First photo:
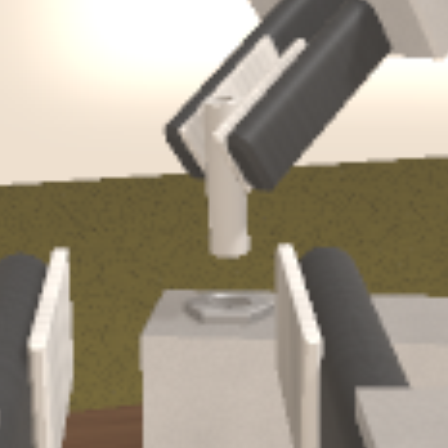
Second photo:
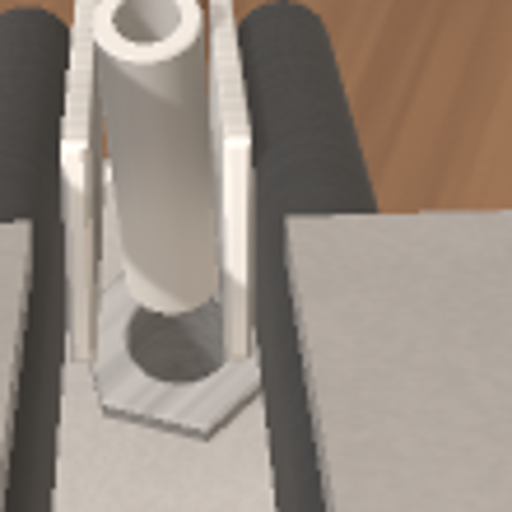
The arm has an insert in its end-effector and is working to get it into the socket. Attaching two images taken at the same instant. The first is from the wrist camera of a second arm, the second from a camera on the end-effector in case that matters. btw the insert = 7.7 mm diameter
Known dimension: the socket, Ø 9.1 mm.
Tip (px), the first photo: [229, 251]
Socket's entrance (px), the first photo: [228, 301]
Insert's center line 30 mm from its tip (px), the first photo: [222, 105]
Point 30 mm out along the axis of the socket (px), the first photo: [228, 156]
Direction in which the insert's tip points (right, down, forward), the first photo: [0.07, 0.93, 0.36]
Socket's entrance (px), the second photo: [180, 334]
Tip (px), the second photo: [172, 274]
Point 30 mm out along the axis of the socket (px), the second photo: [173, 148]
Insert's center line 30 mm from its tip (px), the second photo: [148, 29]
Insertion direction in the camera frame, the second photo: [0.04, 0.56, 0.83]
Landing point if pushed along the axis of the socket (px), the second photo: [175, 333]
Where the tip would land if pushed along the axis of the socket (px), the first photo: [229, 301]
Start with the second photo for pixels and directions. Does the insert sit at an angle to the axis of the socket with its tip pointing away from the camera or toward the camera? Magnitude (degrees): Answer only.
Toward, 6°
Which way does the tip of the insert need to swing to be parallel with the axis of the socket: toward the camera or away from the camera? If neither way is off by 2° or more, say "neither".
Away
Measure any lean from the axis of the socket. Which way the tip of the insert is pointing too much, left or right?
It points too much to the right.
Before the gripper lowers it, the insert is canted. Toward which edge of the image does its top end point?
Left
